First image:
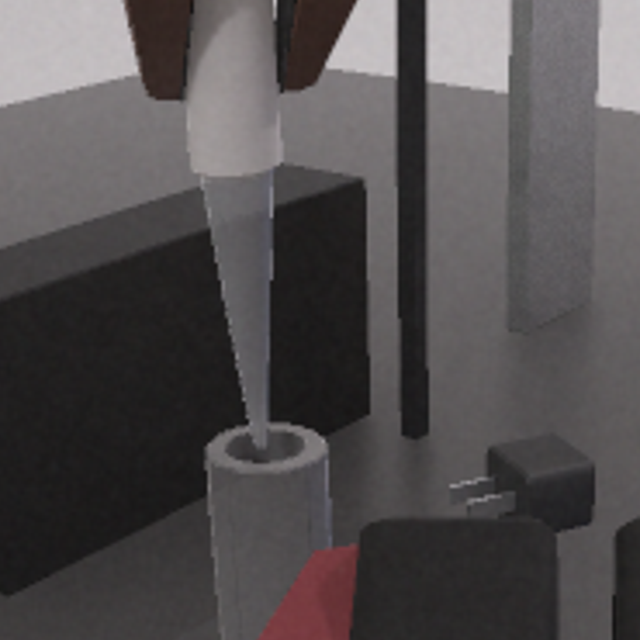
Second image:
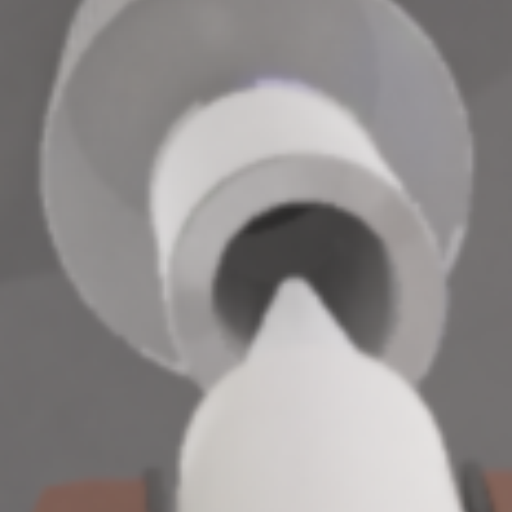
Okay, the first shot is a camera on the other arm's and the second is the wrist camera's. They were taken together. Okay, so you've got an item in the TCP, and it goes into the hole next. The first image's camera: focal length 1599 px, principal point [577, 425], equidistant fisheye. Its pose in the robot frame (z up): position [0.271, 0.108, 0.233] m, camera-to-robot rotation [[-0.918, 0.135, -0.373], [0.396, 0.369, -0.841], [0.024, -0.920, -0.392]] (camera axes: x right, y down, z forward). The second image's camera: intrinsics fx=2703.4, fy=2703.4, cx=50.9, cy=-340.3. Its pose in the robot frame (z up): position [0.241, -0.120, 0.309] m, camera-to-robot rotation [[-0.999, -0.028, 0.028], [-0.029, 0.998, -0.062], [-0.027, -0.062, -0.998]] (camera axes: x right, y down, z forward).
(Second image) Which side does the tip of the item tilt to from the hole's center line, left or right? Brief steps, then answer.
Tip at [294, 295]
30 mm back along its center line: [307, 419]
If it were straight, that would be at [332, 400]
The difference has a component of 25.9 px left
At about 20.39 px/mm, that's 25.9 / 20.39 = 1.3 mm
Its rear end leans asin(1.3 / 30) = 2° that way, so its tip points right
=> right

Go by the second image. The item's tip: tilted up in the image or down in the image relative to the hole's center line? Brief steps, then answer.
Tip at [294, 295]
30 mm back along its center line: [307, 419]
If it were straight, that would be at [332, 400]
The difference has a component of 19.3 px down in the image
At about 20.65 px/mm, that's 19.3 / 20.65 = 0.9 mm
Its rear end leans asin(0.9 / 30) = 2° that way, so its tip points up in the image
=> up

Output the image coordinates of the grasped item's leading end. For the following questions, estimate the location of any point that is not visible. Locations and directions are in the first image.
[260, 445]

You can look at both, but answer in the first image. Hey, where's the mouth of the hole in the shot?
[266, 446]

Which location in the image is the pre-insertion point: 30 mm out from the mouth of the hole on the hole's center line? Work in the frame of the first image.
[255, 238]

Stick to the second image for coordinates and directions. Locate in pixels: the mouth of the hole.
[306, 295]

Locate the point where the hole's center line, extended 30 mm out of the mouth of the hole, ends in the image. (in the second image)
[347, 400]

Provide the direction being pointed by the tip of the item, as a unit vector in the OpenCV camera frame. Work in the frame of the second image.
[0.07, 0.03, 1.00]

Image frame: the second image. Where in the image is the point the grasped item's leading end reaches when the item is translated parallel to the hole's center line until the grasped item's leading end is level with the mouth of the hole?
[294, 294]

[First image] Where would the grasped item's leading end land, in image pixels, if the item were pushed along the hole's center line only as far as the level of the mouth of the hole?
[260, 446]
